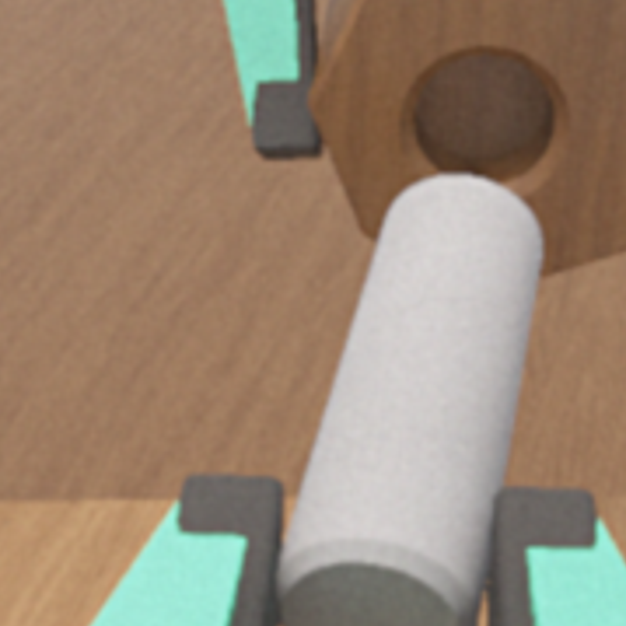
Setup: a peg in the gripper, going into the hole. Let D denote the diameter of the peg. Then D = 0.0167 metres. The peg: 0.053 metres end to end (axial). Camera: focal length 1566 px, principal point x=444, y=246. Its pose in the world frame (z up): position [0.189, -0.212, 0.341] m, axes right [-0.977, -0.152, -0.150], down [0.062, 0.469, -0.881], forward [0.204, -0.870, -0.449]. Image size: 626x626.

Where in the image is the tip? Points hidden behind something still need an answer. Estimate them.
x=464, y=236
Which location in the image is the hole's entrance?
x=484, y=127
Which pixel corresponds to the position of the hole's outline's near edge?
x=481, y=60
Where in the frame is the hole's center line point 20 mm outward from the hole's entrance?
x=489, y=196
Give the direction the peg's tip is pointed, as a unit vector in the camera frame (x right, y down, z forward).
[0.15, -0.58, 0.80]
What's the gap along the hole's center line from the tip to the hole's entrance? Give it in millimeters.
29.0 mm
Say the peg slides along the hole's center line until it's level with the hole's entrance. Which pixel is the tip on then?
x=460, y=131
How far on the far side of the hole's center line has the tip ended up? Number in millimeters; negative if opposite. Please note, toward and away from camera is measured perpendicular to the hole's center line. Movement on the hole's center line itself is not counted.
0.3
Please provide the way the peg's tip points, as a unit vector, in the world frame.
[-0.02, -0.99, 0.13]
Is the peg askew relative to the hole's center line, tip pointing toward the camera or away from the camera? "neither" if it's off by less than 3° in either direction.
Toward
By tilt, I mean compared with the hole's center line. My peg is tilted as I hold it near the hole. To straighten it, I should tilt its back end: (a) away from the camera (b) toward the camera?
b
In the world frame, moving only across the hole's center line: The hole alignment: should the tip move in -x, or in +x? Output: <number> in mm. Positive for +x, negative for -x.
-2.9
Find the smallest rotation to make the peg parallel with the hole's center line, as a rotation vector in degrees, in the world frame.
[8, 1, 10]
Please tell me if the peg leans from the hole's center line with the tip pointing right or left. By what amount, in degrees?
Right, 9°
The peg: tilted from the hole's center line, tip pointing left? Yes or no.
No
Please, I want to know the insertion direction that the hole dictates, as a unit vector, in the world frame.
[0.16, -0.99, -0.01]
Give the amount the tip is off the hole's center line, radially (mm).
3.0 mm
